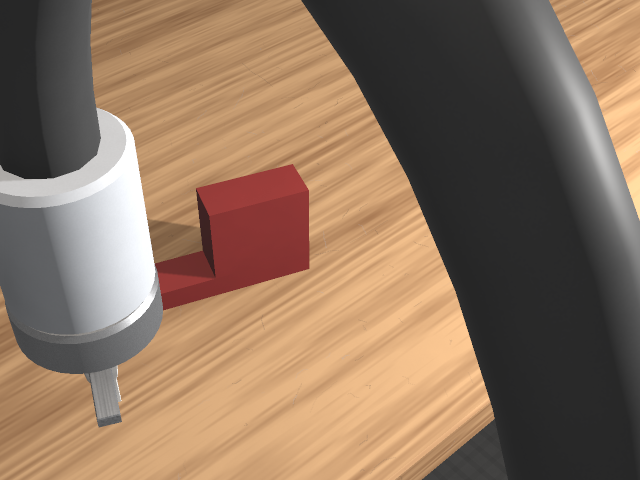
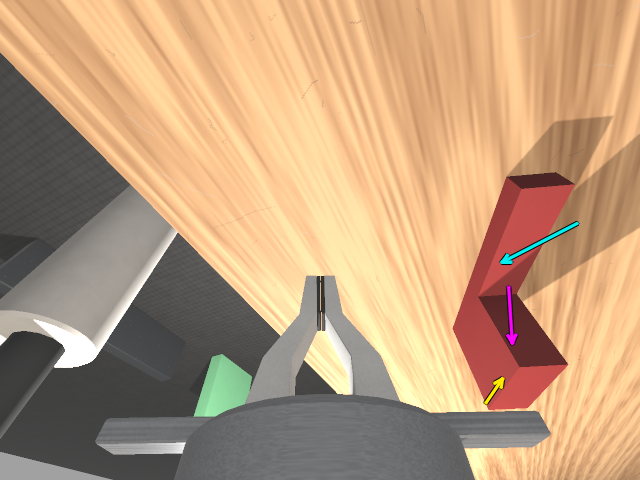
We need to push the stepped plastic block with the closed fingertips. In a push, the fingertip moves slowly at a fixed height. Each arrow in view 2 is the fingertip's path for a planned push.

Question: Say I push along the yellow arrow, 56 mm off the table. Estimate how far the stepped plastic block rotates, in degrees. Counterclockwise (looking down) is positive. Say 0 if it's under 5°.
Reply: 0
